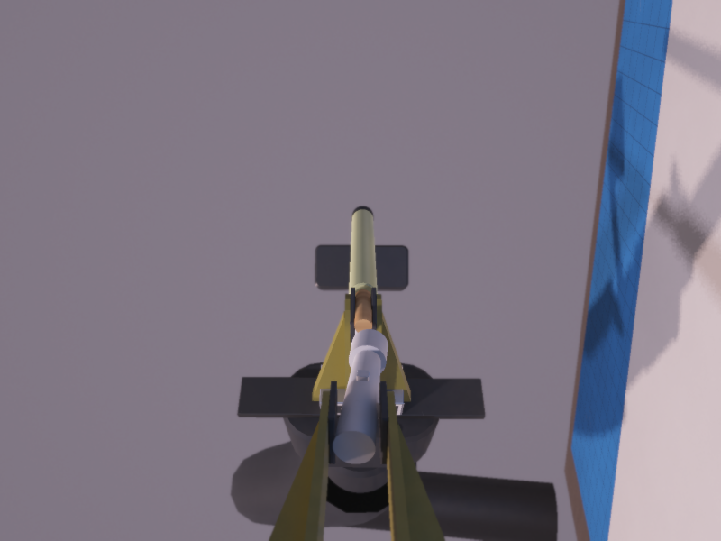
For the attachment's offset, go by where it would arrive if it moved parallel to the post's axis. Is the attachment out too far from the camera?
Yes

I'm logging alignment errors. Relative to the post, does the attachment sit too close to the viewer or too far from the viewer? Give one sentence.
It sits too far from the viewer.

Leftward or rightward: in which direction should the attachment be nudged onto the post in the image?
Leftward

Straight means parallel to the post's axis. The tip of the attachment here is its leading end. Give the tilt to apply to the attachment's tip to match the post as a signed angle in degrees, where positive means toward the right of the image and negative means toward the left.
-6°

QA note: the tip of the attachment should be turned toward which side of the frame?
Left
